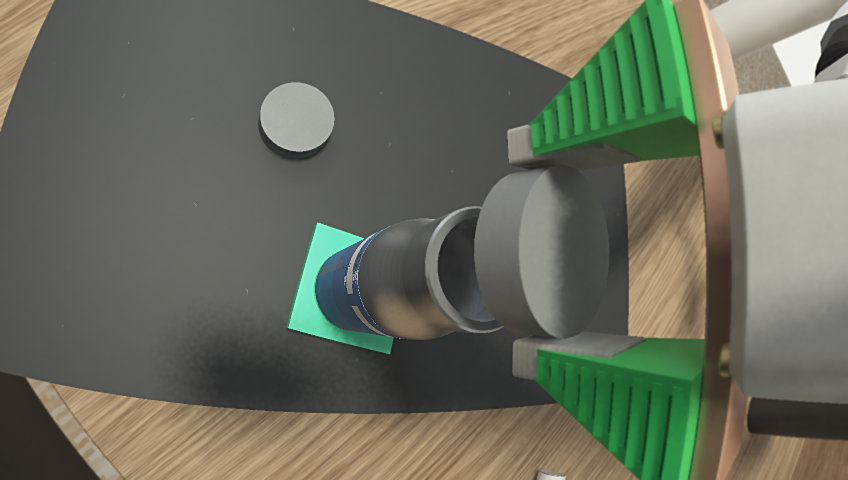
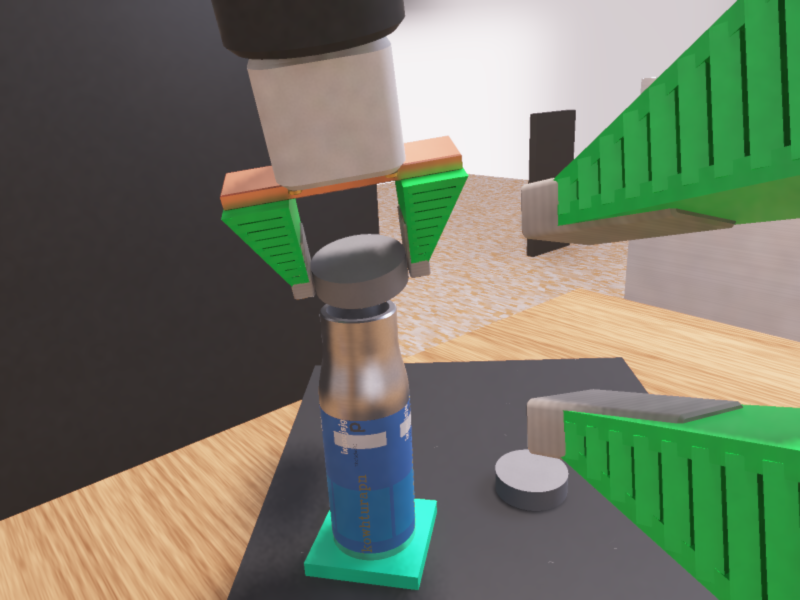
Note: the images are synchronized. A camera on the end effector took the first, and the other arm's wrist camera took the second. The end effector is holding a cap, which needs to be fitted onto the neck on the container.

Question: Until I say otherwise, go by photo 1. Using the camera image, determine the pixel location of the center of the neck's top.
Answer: x=484, y=268
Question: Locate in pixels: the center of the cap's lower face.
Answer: x=528, y=252
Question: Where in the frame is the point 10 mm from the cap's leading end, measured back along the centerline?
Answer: x=563, y=251
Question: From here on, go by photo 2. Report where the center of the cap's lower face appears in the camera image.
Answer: x=362, y=282
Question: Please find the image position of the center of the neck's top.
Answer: x=358, y=307
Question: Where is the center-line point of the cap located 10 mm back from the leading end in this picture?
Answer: x=358, y=261
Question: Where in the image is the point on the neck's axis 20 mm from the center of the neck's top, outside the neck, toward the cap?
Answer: x=354, y=262
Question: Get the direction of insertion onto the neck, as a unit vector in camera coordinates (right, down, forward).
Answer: [0.05, 0.94, 0.33]
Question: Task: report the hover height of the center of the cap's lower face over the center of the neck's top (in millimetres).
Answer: 12.8
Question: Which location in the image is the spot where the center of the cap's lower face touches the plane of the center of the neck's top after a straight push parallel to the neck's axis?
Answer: x=364, y=311
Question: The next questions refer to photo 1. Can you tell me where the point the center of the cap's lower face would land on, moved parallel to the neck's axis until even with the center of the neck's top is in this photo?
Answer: x=498, y=258
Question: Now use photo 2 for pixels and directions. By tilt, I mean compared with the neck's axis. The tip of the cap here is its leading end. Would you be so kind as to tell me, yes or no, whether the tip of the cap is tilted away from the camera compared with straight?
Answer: Yes
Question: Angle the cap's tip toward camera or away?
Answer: toward
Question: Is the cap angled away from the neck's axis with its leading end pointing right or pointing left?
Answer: right
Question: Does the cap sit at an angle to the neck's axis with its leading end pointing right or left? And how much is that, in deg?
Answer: 6° right
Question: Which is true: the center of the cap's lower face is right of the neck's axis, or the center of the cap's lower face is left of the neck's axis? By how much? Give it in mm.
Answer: 2.6 mm right
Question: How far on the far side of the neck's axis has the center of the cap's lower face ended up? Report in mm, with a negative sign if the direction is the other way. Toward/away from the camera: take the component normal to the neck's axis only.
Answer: -4.7
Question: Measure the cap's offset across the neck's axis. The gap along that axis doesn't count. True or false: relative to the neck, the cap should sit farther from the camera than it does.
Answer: True
